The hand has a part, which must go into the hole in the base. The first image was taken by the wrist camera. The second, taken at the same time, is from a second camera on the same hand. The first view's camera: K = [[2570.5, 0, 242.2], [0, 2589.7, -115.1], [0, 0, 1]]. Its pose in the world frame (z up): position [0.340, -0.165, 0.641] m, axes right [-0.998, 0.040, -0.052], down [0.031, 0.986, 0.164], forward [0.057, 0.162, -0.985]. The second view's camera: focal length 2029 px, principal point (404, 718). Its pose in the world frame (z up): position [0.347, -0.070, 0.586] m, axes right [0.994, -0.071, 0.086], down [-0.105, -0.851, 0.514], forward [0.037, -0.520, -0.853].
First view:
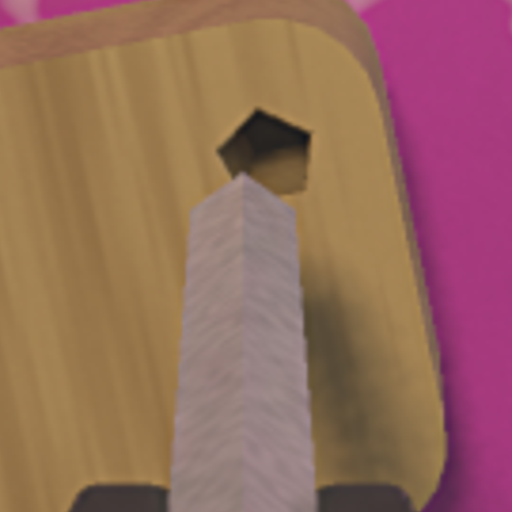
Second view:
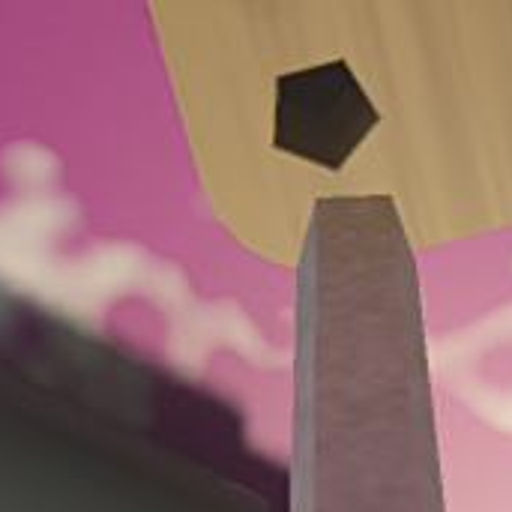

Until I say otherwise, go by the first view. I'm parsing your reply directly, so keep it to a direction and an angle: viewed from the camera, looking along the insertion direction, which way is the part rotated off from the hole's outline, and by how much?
clockwise 11.7°

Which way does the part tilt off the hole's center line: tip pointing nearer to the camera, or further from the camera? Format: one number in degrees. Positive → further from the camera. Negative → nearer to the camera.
1.5

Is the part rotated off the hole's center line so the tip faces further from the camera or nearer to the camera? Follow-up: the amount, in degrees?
further, 1.5 degrees

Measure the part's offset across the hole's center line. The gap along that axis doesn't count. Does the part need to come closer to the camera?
No.

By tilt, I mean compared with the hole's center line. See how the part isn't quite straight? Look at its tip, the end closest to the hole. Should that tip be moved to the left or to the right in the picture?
Right

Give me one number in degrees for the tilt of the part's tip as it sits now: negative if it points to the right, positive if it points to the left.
+2.8°

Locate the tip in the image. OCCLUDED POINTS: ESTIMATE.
(242, 226)

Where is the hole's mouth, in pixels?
(267, 158)

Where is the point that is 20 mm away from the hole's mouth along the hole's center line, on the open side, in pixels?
(255, 231)

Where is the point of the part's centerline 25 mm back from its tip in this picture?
(242, 337)

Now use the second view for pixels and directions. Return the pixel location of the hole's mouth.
(322, 114)

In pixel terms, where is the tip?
(355, 246)

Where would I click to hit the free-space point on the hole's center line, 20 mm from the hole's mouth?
(338, 195)

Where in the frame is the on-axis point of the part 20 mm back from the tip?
(361, 369)

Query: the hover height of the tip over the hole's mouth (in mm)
24.8 mm

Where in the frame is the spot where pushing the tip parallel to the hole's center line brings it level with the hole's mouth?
(333, 139)

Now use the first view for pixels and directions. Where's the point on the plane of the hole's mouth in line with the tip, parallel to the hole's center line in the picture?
(258, 136)

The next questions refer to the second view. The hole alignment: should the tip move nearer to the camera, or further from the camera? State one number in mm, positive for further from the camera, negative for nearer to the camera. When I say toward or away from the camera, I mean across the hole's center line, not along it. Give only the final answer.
-1.9

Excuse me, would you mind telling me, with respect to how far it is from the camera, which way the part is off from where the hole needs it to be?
Too far from the camera
